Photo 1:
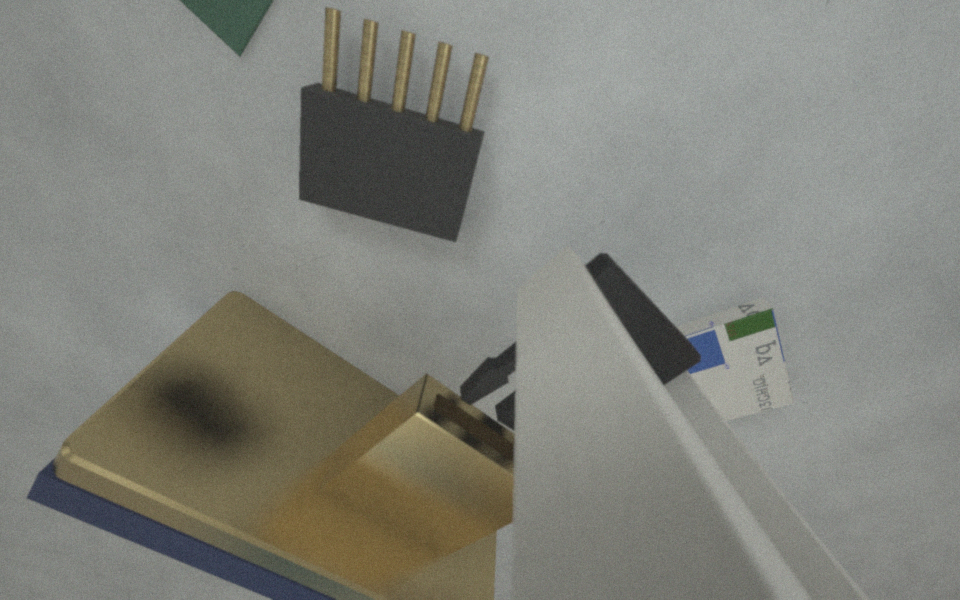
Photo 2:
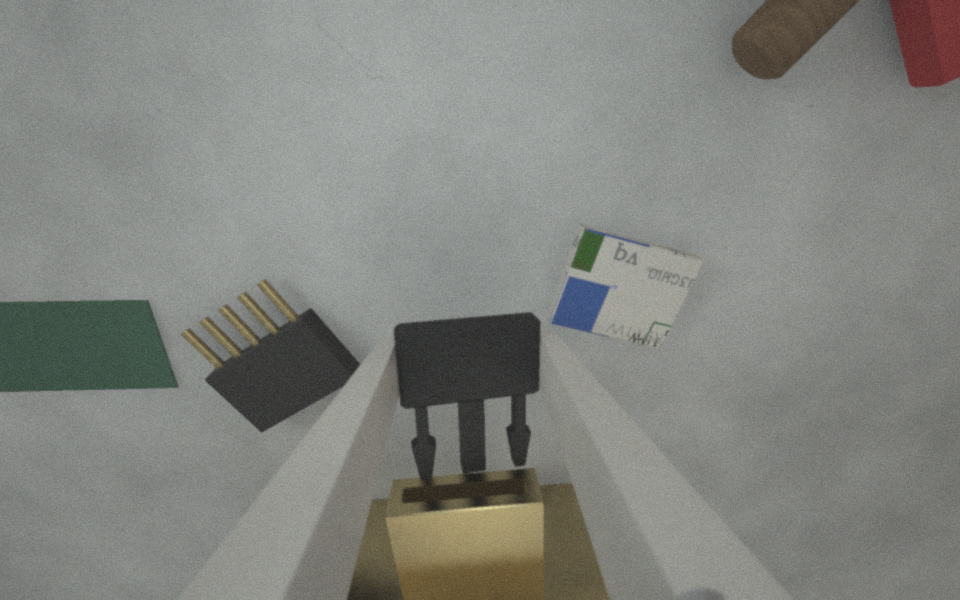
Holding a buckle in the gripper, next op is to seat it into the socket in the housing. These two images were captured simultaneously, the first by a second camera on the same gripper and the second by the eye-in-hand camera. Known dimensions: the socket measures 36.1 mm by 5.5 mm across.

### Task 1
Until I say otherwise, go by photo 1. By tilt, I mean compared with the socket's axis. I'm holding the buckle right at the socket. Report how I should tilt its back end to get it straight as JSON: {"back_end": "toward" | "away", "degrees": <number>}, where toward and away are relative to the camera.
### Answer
{"back_end": "toward", "degrees": 7}

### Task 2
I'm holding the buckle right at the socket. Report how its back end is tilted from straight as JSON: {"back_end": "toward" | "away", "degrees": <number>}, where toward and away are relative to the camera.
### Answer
{"back_end": "away", "degrees": 7}

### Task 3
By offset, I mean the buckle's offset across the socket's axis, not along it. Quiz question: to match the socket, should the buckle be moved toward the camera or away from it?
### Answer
Toward it

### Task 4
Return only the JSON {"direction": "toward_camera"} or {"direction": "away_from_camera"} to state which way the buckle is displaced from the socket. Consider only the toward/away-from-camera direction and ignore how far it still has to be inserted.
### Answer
{"direction": "away_from_camera"}
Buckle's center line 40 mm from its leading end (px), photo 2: (468, 346)
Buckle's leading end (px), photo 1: (504, 419)
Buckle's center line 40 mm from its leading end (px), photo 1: (629, 327)
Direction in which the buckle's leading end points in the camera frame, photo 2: [0.02, 0.95, 0.30]

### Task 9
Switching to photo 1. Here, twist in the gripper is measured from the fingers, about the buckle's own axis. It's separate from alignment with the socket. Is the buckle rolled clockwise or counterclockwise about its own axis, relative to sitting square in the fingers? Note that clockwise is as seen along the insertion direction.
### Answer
Counterclockwise

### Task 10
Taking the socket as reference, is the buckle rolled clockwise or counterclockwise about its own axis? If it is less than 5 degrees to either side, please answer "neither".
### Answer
Counterclockwise
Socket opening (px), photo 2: (464, 490)
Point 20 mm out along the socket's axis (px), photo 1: (551, 398)

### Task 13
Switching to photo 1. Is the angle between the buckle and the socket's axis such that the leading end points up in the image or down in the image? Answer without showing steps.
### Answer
Down

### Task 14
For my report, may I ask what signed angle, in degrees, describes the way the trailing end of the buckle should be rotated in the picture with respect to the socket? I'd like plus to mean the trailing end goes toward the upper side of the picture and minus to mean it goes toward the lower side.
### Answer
-2°
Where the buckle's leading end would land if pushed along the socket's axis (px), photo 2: (473, 471)

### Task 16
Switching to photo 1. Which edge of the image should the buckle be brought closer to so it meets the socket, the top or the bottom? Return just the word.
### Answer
bottom

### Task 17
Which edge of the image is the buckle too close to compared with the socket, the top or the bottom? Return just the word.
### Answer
top
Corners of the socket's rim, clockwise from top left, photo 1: (436, 391), (540, 462), (541, 481), (432, 409)
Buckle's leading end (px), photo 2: (473, 467)
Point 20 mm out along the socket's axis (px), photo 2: (458, 436)
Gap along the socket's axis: 1.4 mm
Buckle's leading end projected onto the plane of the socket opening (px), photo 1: (500, 421)
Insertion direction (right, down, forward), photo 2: [0.07, 0.91, 0.41]
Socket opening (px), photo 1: (491, 437)
